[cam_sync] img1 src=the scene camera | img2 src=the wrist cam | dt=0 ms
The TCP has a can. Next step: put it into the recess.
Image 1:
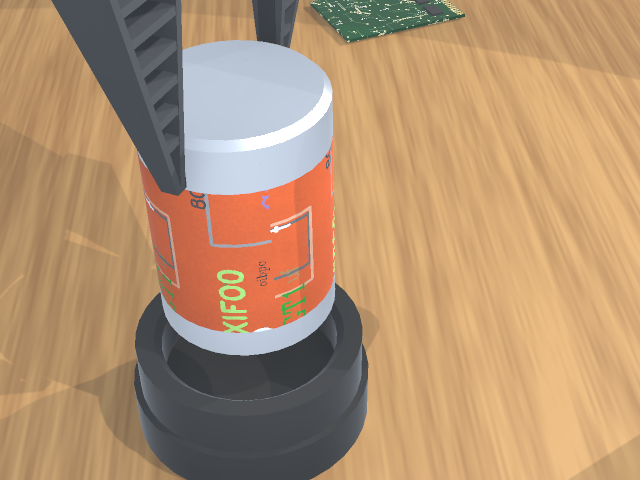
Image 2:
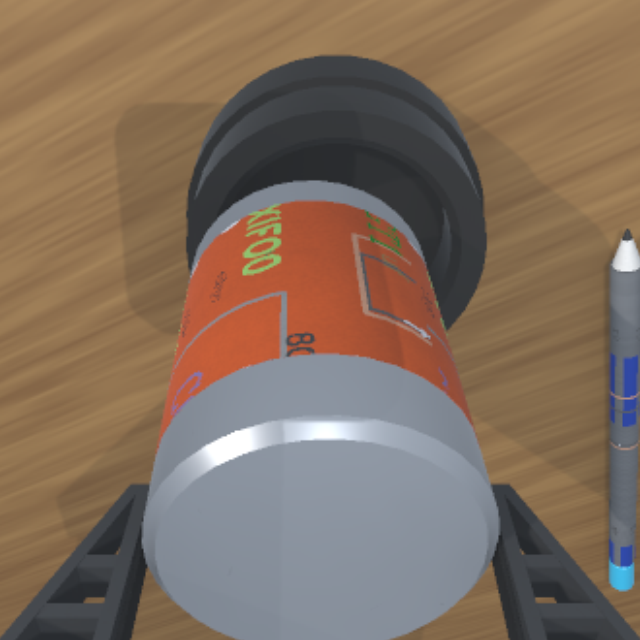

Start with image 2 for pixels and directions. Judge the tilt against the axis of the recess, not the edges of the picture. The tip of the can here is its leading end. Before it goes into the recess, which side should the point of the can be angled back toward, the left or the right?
It should be angled back toward the right.
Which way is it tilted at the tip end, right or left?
left
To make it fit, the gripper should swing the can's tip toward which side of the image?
Right
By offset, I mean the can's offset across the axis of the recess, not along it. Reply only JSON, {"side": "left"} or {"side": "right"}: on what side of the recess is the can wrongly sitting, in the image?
{"side": "left"}
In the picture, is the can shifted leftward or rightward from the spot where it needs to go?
It's shifted leftward.
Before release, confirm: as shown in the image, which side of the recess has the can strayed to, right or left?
Left
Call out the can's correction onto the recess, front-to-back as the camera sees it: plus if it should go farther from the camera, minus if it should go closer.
-2.4 mm
